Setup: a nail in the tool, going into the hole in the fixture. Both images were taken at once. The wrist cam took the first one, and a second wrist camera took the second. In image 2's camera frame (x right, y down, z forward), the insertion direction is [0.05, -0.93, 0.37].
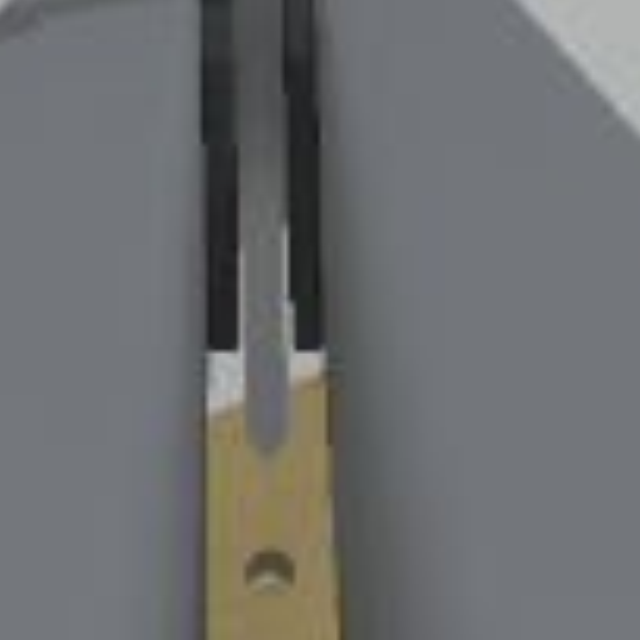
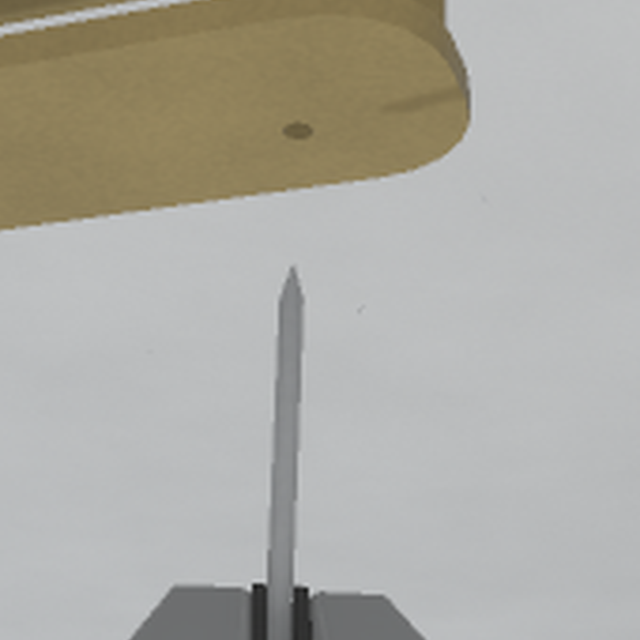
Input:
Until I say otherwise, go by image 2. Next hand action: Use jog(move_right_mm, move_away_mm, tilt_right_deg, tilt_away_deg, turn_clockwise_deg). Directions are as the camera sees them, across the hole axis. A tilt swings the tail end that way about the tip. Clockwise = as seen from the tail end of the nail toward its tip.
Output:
jog(0.0, 0.0, 0, 0, 0)
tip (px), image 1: x=267, y=461
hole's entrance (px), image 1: x=270, y=573
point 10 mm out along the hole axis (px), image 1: x=268, y=486
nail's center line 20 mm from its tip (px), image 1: x=263, y=254
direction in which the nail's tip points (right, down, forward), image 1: [0.03, 0.65, 0.76]
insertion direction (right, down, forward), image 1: [0.03, 0.65, 0.76]
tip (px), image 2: x=293, y=266
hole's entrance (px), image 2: x=298, y=131
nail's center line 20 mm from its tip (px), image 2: x=283, y=499
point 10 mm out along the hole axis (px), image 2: x=293, y=237
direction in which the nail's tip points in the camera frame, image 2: [0.05, -0.93, 0.37]
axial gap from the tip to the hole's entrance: 12.6 mm
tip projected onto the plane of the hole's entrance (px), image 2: x=298, y=131
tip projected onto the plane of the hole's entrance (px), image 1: x=270, y=573
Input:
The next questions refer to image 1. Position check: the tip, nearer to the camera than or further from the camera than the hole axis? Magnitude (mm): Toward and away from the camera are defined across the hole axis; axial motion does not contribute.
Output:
0.0 mm
